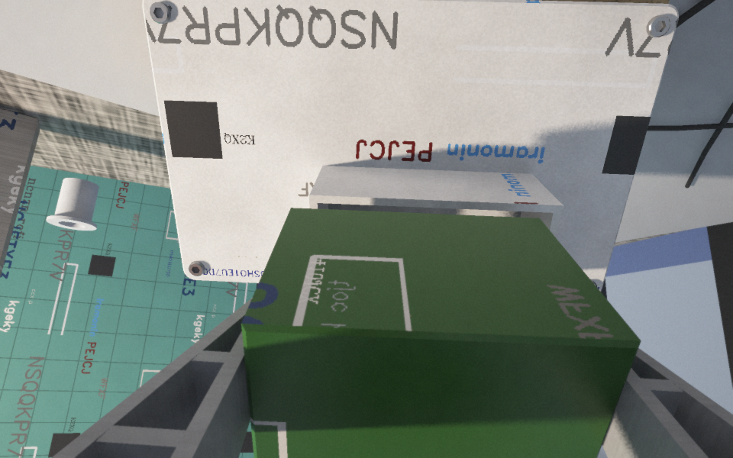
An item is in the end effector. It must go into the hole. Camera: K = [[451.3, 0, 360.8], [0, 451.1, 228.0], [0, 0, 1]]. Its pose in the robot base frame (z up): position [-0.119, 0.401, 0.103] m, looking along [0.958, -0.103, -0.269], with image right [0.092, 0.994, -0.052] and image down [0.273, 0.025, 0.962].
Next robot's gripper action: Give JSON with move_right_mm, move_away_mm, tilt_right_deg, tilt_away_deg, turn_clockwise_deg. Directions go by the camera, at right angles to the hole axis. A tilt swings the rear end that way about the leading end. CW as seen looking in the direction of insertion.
{"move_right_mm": 5.1, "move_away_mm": 4.6, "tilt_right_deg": -1, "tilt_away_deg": -1, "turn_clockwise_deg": -1}
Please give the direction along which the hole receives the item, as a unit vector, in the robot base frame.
[0.77, -0.05, -0.64]
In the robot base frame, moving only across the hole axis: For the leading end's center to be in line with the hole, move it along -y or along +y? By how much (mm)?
5.7 mm +y
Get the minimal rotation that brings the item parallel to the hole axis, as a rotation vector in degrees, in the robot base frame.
[1, -1, 1]
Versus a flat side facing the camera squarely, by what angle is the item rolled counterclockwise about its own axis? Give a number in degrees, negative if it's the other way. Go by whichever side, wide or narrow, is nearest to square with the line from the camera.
-12
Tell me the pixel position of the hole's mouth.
[429, 261]
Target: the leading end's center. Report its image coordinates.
[409, 265]
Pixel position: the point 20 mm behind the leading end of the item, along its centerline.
[416, 312]
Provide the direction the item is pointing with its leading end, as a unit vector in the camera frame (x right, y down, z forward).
[0.02, -0.43, 0.90]
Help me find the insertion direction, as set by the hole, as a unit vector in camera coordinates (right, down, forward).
[0.05, -0.41, 0.91]
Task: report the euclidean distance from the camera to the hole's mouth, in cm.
12.4 cm
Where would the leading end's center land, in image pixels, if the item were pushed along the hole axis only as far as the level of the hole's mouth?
[408, 248]
